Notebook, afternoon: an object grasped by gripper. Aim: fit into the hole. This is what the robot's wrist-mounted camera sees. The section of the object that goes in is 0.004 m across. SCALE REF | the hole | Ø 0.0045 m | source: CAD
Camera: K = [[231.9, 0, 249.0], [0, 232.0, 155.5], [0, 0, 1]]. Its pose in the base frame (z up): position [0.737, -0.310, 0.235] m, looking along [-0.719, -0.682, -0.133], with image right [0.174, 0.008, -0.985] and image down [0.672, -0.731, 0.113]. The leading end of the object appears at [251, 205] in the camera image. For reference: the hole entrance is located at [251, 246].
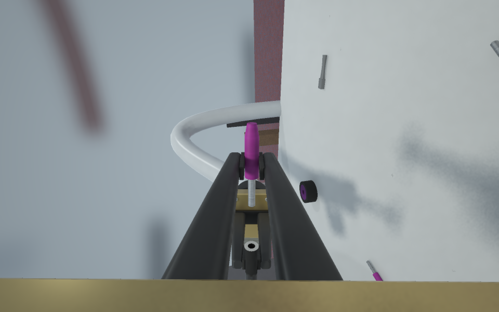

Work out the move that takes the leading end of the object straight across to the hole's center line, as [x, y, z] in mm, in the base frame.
[0.0, 0.0, 0.0]

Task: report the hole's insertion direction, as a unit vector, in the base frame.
[0.38, -0.92, 0.06]

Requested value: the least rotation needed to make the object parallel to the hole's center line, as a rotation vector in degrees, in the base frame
[0, 0, 0]

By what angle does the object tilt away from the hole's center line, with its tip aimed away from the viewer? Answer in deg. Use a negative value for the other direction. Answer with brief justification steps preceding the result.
If it were straight, the object would be seen about 58° from end-on
It's seen about 58° from end-on
Its rear end leans 58 - 58 = 0°
Answer: 0

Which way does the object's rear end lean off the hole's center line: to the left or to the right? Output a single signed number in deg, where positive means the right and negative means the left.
0

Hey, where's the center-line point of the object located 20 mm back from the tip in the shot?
[251, 173]

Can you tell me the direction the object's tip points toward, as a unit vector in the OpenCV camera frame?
[0.00, 0.94, 0.34]

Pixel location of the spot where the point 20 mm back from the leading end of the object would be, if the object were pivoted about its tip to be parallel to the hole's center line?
[251, 173]

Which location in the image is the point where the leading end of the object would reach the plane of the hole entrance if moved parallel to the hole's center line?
[251, 246]

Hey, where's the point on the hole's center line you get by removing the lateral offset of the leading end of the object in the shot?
[251, 205]
